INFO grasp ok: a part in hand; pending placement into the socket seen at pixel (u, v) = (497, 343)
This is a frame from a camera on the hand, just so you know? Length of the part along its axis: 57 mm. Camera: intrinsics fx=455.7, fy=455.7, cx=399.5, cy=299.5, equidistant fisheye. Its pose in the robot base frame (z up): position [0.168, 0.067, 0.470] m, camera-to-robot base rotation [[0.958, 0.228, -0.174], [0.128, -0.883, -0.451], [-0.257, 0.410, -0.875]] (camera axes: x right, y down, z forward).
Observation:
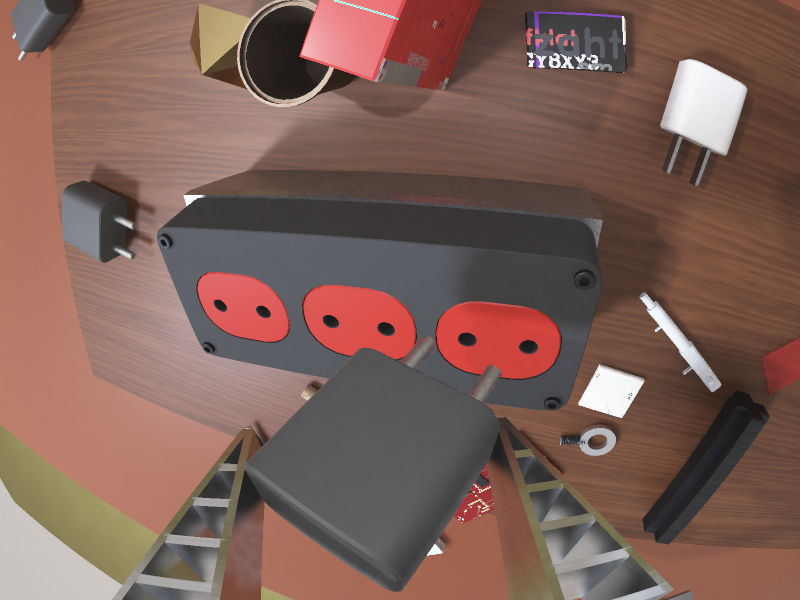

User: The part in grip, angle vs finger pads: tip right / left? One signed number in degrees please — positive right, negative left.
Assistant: 38
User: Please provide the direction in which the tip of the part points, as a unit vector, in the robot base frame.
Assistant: [0.30, 0.28, -0.91]
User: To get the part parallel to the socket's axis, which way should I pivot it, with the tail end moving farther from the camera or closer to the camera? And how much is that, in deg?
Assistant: closer, 2°
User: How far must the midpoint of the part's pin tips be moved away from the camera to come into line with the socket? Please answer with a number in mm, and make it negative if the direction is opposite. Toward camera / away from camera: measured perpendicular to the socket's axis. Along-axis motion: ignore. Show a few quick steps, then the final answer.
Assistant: Tip at (461, 355), socket at (497, 343)
Gap along the axis ≈ 19.9 mm
Pushed straight in, it lands at (471, 306)
Its miss has a component of 32.5 px closer to the camera
Scale that way ≈ 2.52 px/mm
Offset = 32.5 / 2.52 = 12.9 mm
Answer: 12.9
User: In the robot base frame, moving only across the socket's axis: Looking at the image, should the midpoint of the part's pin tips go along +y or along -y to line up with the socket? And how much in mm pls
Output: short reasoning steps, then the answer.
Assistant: Move right ≈ 9.5 mm, along [1.00, 0.07, -0.01]
Move farther from the camera ≈ 12.9 mm, along [0.06, -0.97, -0.24]
y: 9.5 × 0.07 + 12.9 × -0.97 = -11.8 mm
Answer: -y, 11.8 mm
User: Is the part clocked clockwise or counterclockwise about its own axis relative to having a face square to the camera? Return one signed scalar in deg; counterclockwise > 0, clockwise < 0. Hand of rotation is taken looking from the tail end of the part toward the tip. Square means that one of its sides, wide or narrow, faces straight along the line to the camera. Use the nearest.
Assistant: 19
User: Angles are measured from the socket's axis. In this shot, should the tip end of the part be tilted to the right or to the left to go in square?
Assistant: It should be tilted to the left.
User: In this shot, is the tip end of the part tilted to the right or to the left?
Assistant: It's tilted to the right.
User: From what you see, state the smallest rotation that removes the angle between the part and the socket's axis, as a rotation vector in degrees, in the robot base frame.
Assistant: [-3, 18, 5]
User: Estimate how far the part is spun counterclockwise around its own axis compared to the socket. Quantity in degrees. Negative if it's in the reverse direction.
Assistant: -4
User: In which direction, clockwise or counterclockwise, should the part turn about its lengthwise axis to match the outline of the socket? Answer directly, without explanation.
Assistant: counterclockwise
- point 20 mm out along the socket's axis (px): (490, 393)
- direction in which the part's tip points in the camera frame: [0.55, -0.55, 0.62]
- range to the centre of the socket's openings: 14.0 cm
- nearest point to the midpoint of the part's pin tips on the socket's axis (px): (490, 393)
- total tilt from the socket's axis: 19°
